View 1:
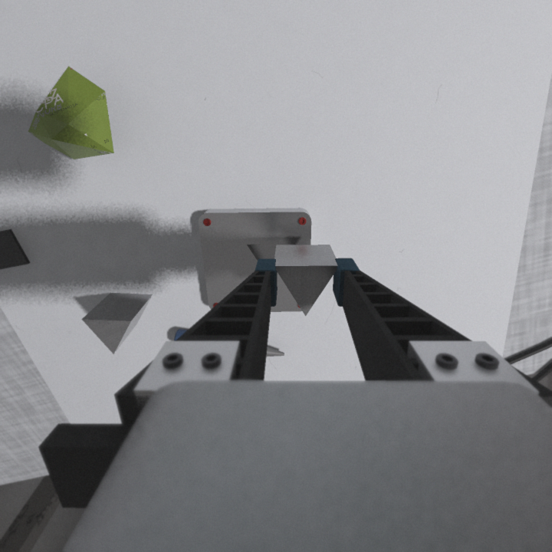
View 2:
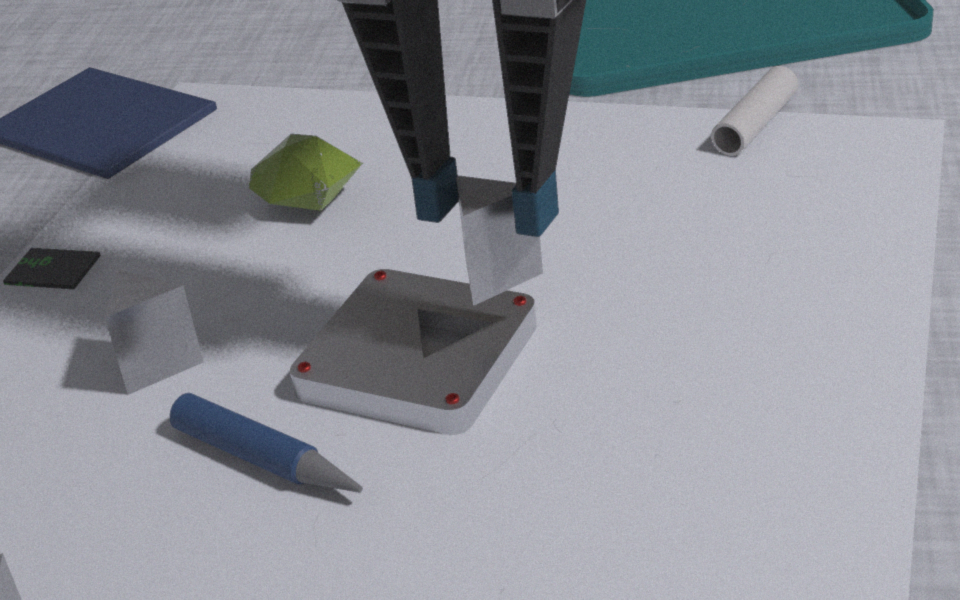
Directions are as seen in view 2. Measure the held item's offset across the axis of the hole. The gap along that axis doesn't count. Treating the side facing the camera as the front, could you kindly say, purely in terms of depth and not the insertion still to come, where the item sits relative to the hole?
In front of it
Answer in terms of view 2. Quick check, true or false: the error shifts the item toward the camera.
True
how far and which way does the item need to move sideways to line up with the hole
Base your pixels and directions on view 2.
19.4 mm left
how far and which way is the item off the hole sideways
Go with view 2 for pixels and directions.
19.4 mm right
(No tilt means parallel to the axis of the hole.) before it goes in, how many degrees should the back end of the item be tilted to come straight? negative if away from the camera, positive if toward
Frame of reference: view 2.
+3°
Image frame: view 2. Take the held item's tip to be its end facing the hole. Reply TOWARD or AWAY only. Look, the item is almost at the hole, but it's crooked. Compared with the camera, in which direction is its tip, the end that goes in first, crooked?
TOWARD
